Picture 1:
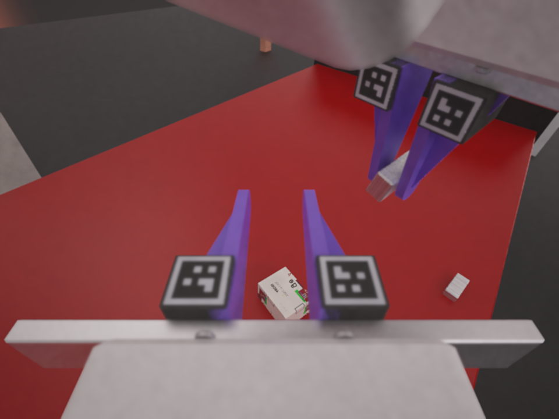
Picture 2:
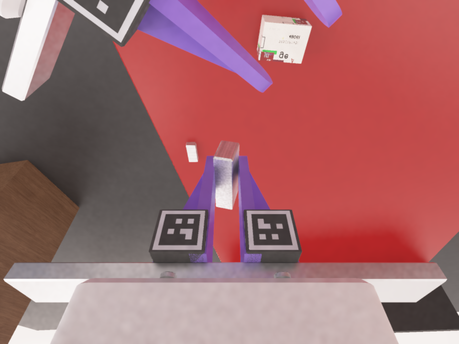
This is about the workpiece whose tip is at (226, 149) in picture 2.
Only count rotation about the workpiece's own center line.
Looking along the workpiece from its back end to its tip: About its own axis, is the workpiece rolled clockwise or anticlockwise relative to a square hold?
anticlockwise
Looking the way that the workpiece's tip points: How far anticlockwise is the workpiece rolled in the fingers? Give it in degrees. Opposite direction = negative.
14
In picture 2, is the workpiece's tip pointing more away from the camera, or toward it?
toward
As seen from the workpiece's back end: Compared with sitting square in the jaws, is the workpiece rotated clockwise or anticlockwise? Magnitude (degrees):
14° anticlockwise
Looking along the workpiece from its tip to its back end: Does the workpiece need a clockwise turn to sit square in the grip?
no
